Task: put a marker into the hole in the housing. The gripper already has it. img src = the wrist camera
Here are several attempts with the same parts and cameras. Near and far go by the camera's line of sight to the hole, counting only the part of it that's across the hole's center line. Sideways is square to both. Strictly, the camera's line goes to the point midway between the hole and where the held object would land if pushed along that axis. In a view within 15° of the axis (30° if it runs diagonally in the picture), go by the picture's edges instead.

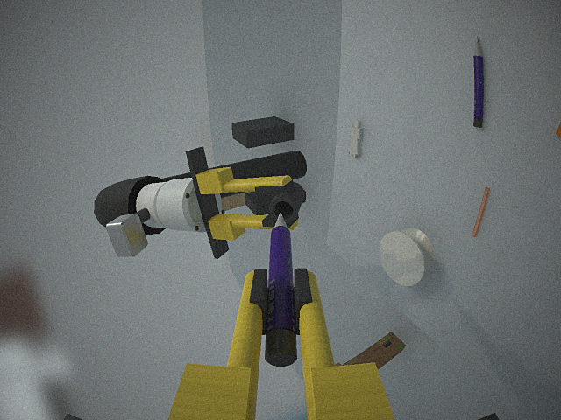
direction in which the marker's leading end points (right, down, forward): [0.00, -0.46, 0.89]

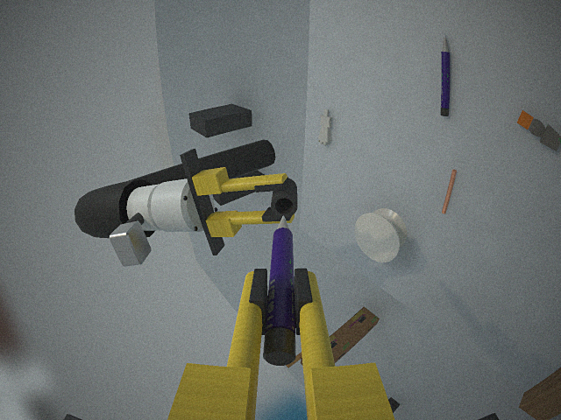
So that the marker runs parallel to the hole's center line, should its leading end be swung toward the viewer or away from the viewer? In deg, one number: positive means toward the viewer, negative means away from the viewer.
2
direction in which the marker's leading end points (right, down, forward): [0.02, -0.44, 0.90]

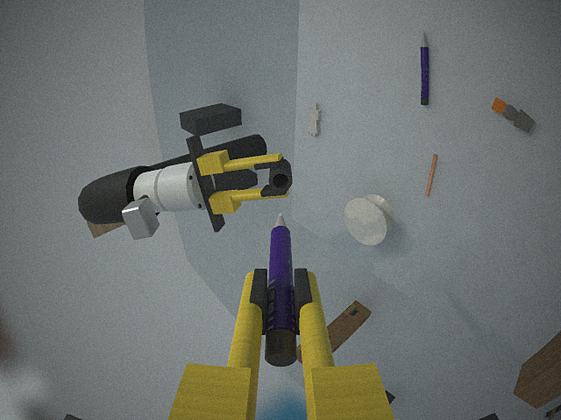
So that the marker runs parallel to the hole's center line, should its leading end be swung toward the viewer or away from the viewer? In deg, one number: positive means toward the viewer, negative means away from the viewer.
0
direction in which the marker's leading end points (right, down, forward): [0.00, -0.46, 0.89]

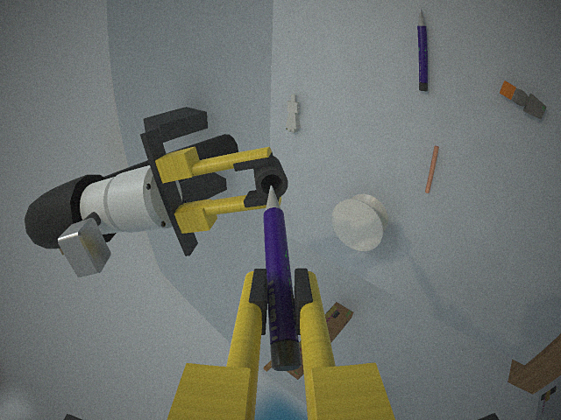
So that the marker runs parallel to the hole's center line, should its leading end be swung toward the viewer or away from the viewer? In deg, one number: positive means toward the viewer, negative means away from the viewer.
-16
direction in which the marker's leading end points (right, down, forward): [-0.07, -0.70, 0.71]

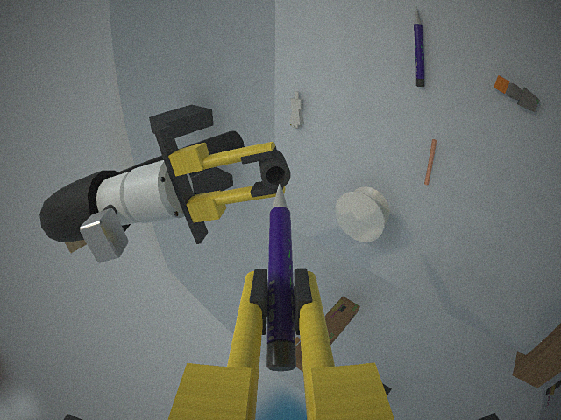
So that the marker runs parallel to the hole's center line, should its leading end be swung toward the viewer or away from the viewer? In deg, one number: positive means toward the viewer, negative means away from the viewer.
-16
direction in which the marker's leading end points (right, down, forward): [-0.01, -0.71, 0.70]

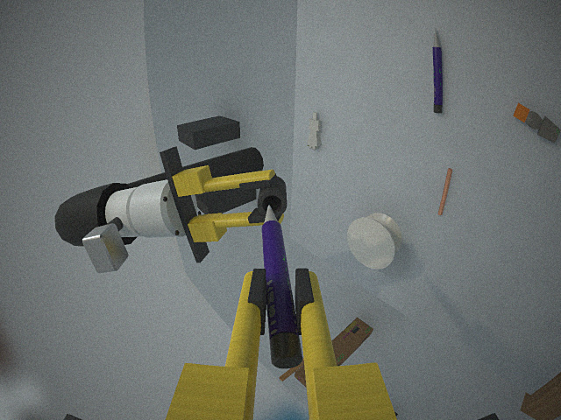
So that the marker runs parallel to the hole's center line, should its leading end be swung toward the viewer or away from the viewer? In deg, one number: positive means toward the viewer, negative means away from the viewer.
-7
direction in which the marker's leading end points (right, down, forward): [-0.09, -0.53, 0.84]
